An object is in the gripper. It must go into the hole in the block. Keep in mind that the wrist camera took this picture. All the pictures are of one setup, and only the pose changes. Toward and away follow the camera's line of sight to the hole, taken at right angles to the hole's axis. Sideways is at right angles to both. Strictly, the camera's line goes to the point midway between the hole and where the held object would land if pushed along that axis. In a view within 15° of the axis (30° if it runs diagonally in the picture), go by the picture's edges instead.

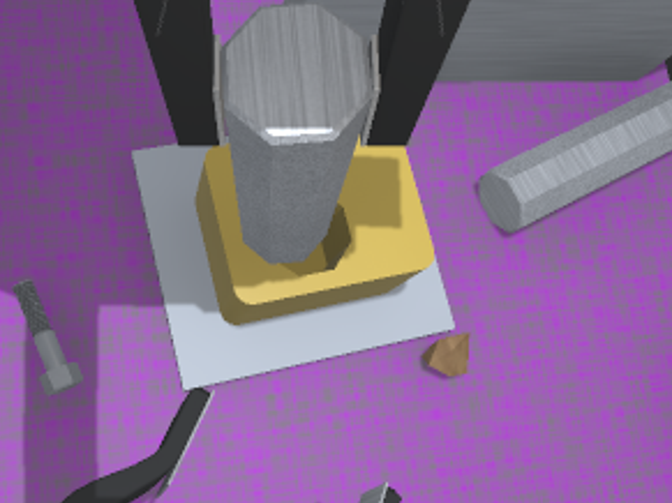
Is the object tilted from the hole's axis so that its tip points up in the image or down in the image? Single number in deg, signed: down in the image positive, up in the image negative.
-3
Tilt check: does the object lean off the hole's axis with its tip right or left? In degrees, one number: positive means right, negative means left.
10
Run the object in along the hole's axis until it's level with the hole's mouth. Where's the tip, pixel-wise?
[279, 229]

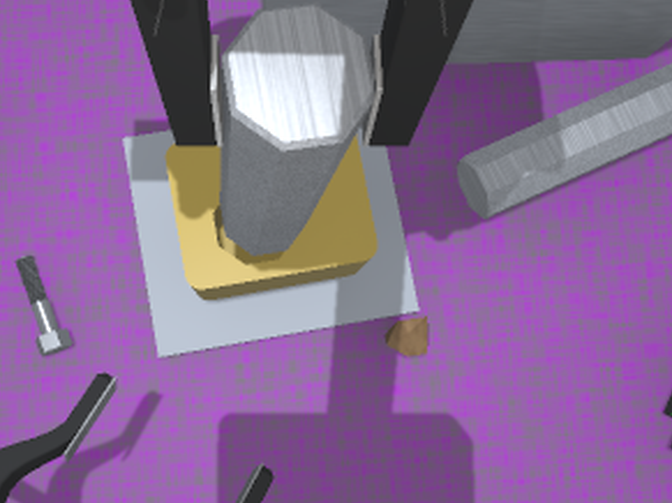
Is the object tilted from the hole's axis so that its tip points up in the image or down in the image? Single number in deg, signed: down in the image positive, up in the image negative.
1
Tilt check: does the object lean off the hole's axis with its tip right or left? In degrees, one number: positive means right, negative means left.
-3
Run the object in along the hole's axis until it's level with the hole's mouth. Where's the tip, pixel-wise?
[262, 231]

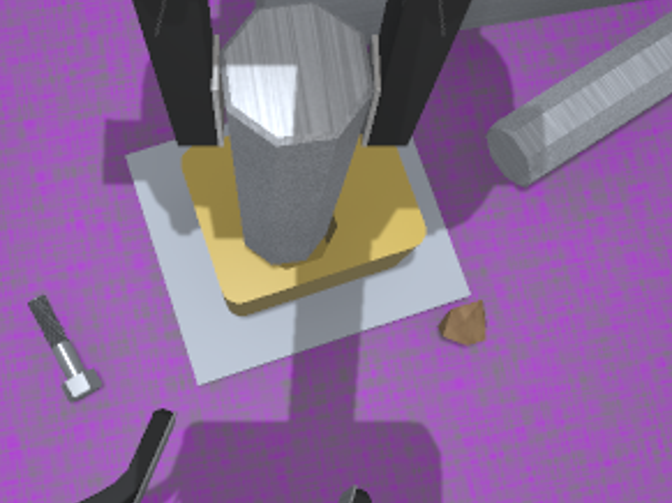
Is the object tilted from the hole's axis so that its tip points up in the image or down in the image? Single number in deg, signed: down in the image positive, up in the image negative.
1
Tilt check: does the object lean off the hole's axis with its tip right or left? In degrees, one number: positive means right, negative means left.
1
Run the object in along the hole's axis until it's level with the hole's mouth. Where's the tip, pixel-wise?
[282, 227]

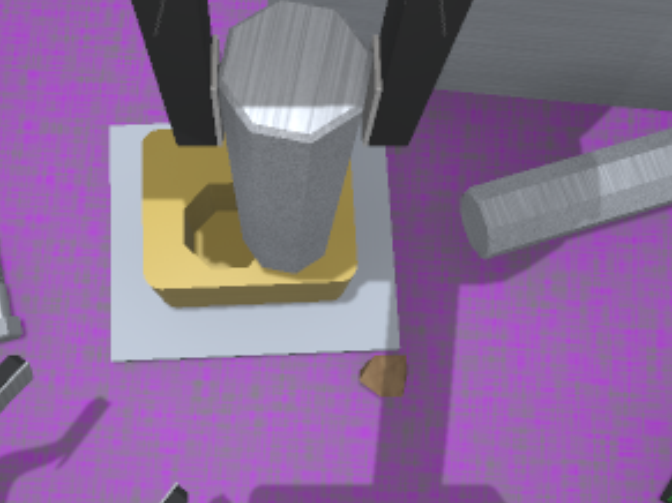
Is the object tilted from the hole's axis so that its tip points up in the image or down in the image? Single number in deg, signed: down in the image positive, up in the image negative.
1
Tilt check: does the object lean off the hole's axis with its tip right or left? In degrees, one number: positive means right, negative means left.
0
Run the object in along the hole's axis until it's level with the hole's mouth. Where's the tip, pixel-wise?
[286, 237]

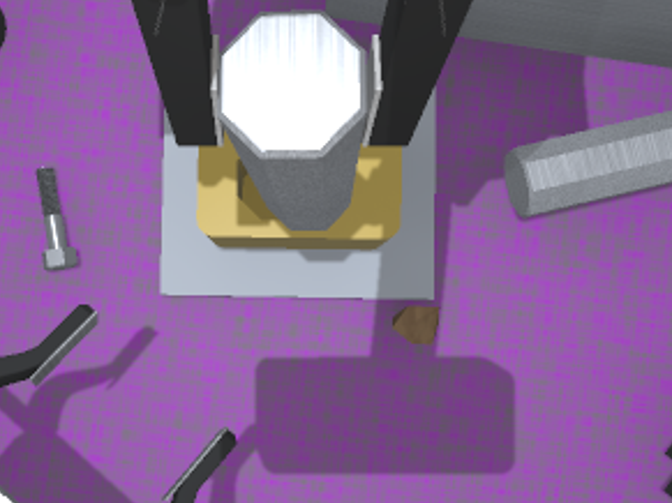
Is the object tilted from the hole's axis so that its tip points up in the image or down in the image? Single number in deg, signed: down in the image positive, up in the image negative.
0
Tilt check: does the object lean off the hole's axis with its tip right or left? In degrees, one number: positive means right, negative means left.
3
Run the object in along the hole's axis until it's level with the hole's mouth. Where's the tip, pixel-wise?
[307, 199]

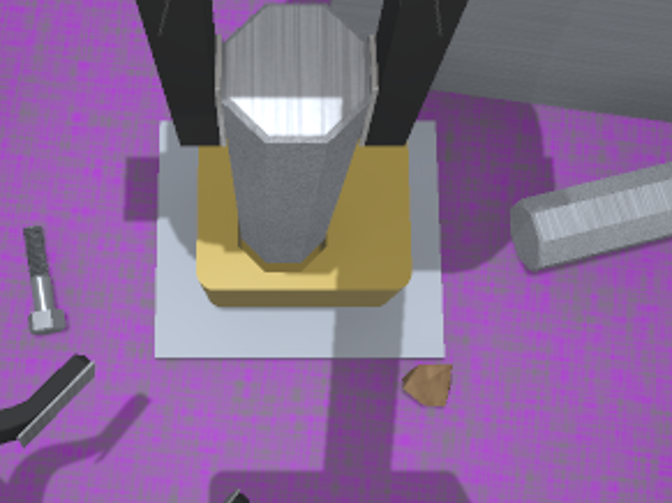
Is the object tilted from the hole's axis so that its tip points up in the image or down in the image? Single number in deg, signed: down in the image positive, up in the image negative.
0
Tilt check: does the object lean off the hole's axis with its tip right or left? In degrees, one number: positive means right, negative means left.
0
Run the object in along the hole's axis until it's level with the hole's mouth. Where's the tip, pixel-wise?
[282, 228]

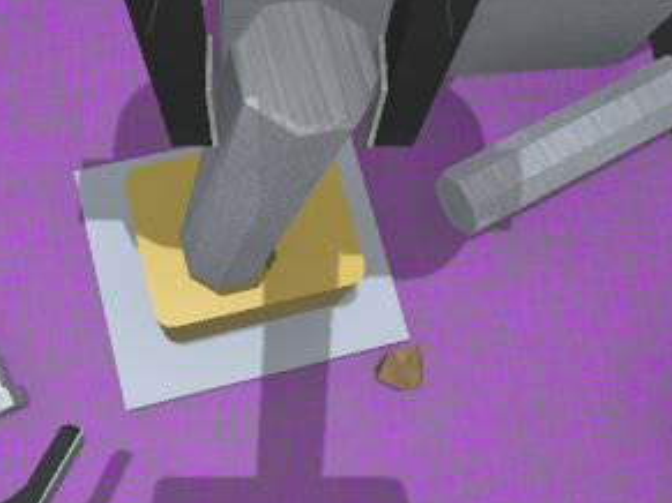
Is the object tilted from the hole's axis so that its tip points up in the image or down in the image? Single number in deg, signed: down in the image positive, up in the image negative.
3
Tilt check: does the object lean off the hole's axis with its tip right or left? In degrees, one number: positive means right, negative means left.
-7
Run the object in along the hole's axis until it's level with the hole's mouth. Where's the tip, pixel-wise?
[223, 251]

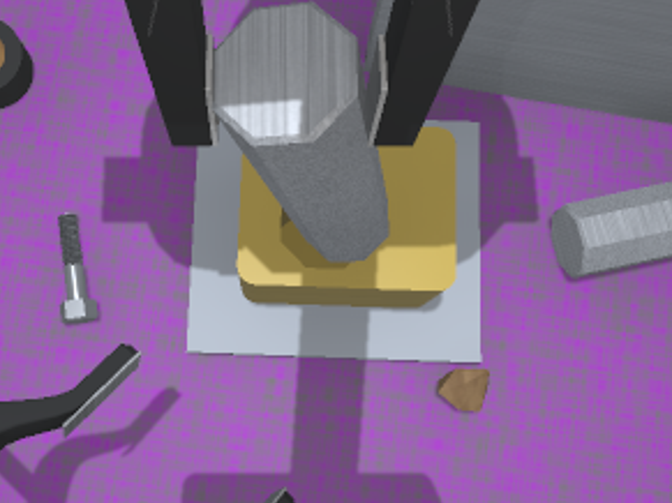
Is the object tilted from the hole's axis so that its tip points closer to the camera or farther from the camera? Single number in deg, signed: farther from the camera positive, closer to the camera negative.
4
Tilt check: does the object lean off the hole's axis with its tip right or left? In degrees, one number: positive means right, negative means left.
11
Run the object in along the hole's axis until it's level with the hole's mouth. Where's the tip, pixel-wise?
[345, 225]
